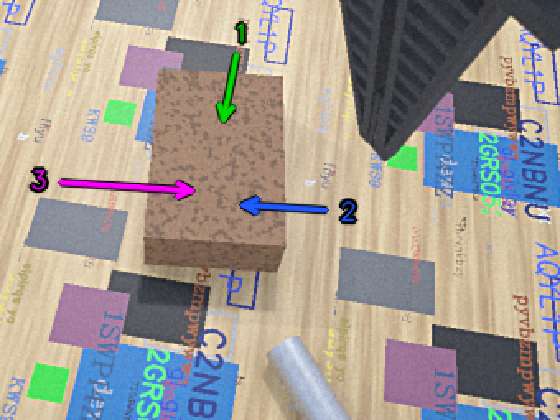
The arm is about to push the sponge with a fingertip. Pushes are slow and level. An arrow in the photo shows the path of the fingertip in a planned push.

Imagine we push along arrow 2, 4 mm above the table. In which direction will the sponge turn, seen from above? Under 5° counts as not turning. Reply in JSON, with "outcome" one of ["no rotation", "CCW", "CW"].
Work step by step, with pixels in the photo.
The push goes from (325, 210) to (243, 204).
In the photo, it goes mostly left.
The center of mass is at (215, 167). Projected to the push's height, it's at (214, 178).
The push's line passes below the center of mass.
Pushing left, below the center of mass, turns it clockwise.
Answer: {"outcome": "CW"}
